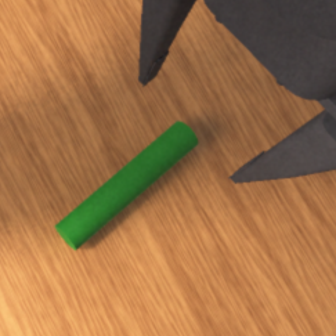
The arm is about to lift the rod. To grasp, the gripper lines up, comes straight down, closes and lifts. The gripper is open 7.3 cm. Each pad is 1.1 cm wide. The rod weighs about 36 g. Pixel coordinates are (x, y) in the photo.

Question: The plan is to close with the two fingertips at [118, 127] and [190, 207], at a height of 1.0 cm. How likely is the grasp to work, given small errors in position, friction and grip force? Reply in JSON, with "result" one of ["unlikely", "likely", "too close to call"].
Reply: {"result": "likely"}
